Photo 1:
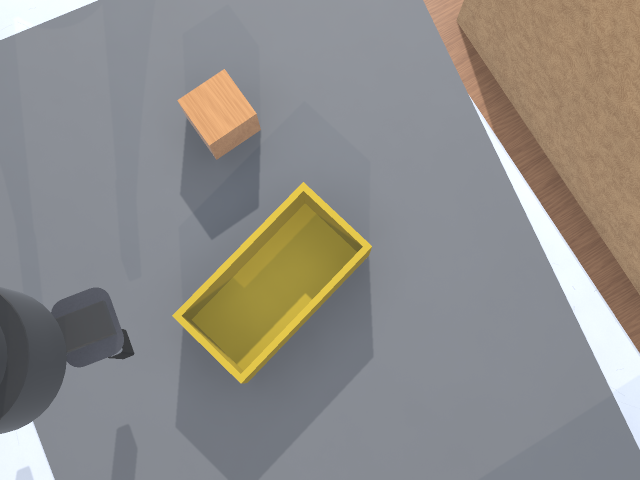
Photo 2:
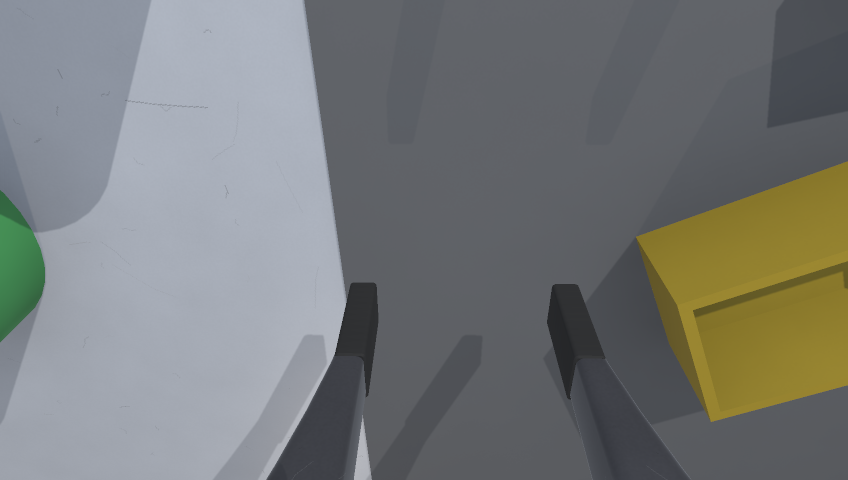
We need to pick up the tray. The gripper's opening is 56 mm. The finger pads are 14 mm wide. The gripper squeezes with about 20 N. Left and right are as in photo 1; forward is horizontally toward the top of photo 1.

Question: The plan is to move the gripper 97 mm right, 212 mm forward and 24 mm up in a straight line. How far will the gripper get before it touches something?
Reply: All the way
